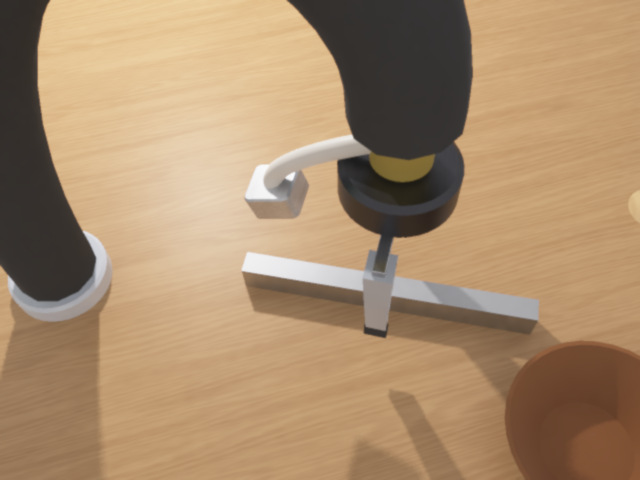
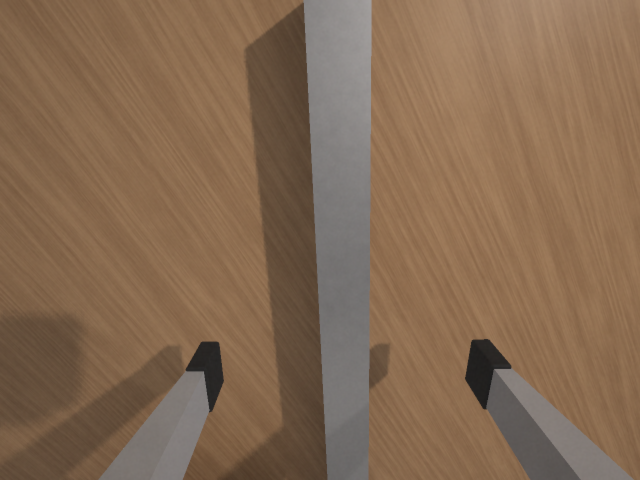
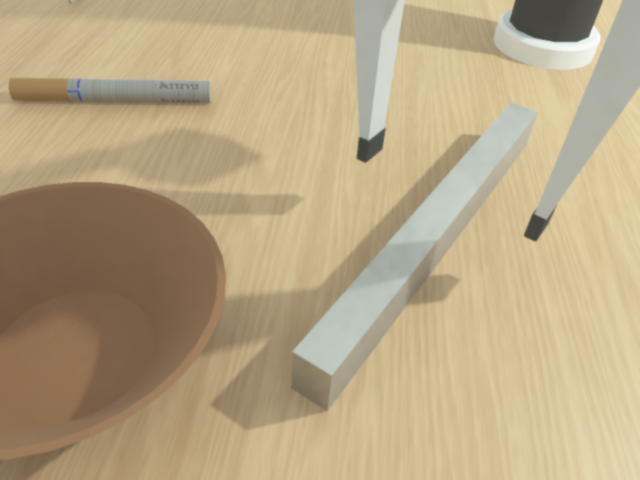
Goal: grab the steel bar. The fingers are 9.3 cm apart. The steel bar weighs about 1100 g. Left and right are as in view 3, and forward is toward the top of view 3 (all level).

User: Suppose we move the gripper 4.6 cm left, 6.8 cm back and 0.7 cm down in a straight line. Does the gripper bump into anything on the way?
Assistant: No.
